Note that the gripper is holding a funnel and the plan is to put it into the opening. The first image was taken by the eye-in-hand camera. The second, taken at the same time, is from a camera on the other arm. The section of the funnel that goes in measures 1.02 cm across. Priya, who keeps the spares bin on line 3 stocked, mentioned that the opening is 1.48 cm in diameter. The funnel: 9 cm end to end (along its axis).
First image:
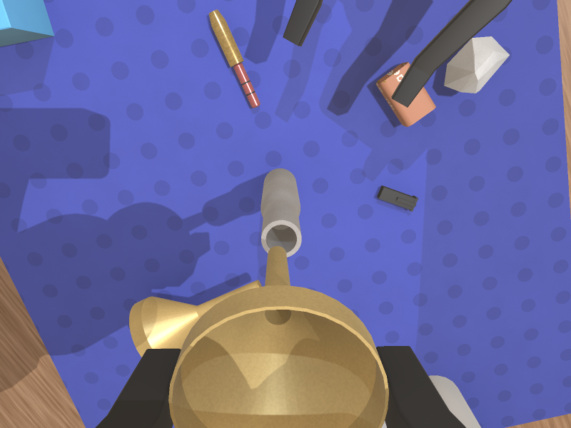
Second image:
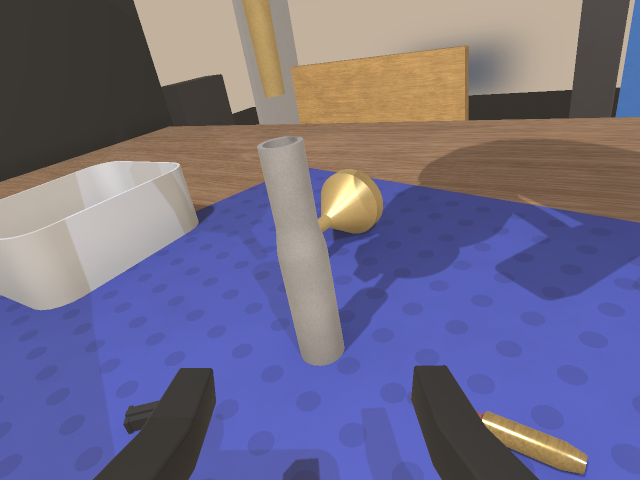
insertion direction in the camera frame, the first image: [-0.02, -0.30, 0.95]
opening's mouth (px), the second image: x=280, y=142
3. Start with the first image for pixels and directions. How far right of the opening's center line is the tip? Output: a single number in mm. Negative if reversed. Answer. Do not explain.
-2
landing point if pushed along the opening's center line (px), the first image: x=277, y=239
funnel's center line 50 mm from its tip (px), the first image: x=278, y=314
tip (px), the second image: x=275, y=95
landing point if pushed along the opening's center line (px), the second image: x=284, y=141
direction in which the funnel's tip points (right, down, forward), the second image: [0.16, 0.87, 0.46]
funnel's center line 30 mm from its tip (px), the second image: x=257, y=9
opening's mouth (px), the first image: x=281, y=239
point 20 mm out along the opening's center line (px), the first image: x=281, y=255
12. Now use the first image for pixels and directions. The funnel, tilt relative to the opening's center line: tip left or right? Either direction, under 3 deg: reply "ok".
ok
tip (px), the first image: x=277, y=254
